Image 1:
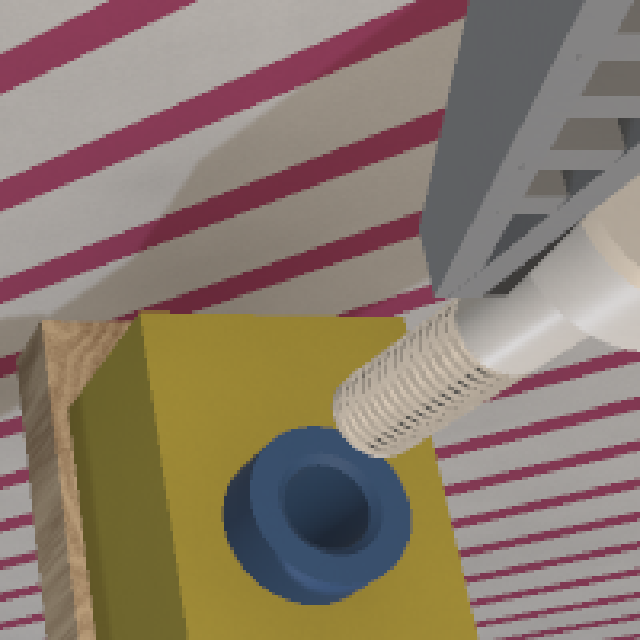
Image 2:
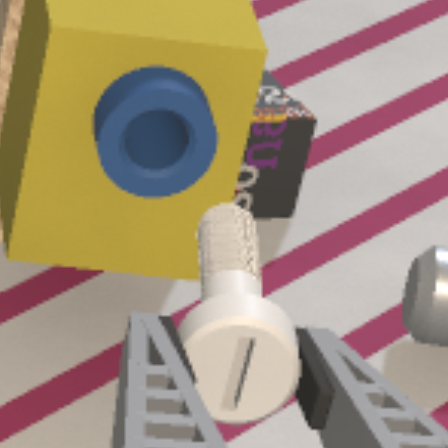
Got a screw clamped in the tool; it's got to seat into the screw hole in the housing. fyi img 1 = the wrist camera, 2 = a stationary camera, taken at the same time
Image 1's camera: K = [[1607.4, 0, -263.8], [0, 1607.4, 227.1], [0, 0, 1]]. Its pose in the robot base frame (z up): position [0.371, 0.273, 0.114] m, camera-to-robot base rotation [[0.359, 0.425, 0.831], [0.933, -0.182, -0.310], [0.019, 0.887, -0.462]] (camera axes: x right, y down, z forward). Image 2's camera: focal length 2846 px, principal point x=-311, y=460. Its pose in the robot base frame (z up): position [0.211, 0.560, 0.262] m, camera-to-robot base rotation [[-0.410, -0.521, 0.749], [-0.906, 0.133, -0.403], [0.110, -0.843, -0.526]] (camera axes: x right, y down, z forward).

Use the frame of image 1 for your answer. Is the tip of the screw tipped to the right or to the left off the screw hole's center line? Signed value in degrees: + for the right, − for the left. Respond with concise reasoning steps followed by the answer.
Tip at x=371, y=417
30 mm back along its center line: x=537, y=305
If it were straight, that would be at x=508, y=304
The difference has a component of 29.7 px to the right
At about 10.11 px/mm, that's 29.7 / 10.11 = 2.9 mm
Its rear end leans asin(2.9 / 30) = 6° that way, so its tip points to the left
Answer: -6
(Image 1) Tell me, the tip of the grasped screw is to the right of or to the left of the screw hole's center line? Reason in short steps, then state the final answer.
Tip at x=371, y=417, screw hole at x=330, y=503
Gap along the axis ≈ 30.5 mm
Pushed straight in, it lands at x=267, y=502
Its miss has a component of 63.0 px to the left
Scale that way ≈ 7.56 px/mm
Offset = 63.0 / 7.56 = 8.3 mm
Answer: left
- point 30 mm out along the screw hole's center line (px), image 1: x=440, y=420
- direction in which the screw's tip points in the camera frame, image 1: [-0.18, 0.46, 0.87]
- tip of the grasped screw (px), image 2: x=226, y=228
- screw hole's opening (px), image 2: x=157, y=144
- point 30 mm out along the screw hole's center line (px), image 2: x=177, y=221
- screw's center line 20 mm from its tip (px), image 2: x=230, y=284
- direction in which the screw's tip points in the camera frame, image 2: [0.13, -0.51, 0.85]
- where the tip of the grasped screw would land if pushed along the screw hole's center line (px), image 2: x=203, y=149
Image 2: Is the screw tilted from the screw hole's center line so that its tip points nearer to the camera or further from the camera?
further
